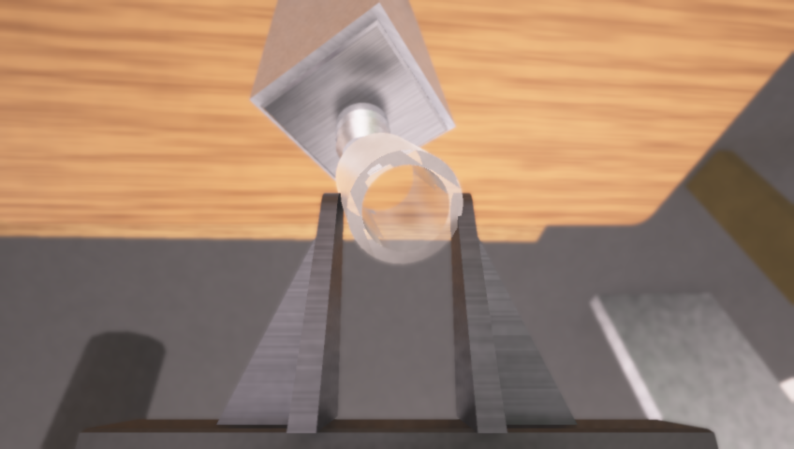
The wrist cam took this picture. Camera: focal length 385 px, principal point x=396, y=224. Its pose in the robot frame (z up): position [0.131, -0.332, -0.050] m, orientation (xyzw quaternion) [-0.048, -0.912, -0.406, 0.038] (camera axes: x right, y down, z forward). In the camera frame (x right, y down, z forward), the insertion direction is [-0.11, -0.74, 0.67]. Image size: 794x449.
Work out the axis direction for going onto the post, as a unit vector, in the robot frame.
[0.00, 0.00, -1.00]
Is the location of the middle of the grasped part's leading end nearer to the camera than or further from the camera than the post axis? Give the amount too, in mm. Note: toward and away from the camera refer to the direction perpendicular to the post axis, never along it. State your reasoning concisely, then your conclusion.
Leading end at x=380, y=178, post at x=365, y=155
Gap along the axis ≈ 15.6 mm
Pushed straight on, it lands at x=376, y=141
Its miss has a component of 12.7 px nearer to the camera
Scale that way ≈ 2.91 px/mm
Offset = 12.7 / 2.91 = 4.4 mm
So: 4.4 mm nearer
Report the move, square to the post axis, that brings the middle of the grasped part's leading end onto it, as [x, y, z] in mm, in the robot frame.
[3.6, 4.3, 0.0]
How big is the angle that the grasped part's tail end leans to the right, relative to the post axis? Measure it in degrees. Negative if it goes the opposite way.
8
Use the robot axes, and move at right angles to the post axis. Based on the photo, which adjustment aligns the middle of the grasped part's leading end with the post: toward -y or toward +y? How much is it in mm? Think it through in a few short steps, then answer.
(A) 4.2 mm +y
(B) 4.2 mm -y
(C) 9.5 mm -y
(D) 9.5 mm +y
Move to the right ≈ -3.5 mm, along [-1.00, 0.02, 0.00]
Move further from the camera ≈ 4.3 mm, along [0.02, 1.00, 0.00]
y: -3.5 × 0.02 + 4.3 × 1.0 = 4.2 mm
So: A
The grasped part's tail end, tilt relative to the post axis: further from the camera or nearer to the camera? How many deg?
27 degrees nearer
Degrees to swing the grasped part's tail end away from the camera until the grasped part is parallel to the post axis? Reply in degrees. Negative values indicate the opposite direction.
27
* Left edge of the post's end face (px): x=342, y=157
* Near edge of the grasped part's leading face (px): x=373, y=133
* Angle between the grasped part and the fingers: 50 degrees
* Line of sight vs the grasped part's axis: 16 degrees
